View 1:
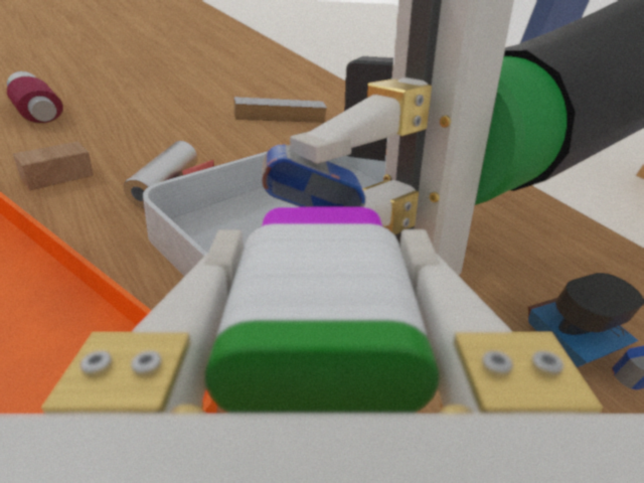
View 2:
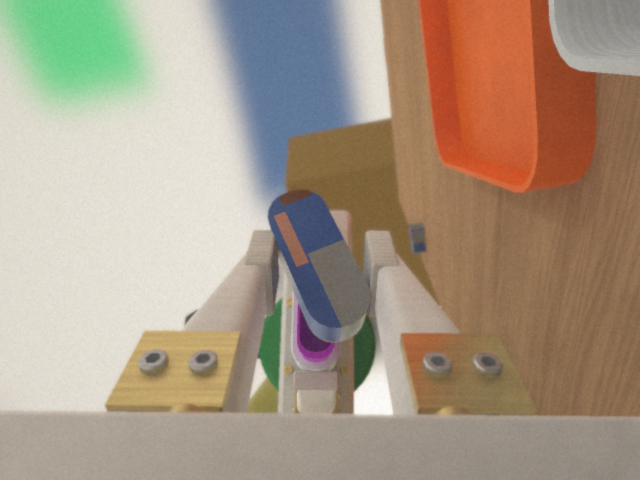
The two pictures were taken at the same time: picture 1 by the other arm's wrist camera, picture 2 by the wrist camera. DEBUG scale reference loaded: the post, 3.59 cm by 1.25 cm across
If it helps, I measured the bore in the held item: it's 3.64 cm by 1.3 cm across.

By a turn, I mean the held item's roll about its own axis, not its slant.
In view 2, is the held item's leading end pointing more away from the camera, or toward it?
Away

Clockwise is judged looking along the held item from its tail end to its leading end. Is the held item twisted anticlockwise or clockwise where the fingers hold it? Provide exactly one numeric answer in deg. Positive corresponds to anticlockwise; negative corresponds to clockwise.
24

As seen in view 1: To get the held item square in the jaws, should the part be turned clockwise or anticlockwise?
Anticlockwise
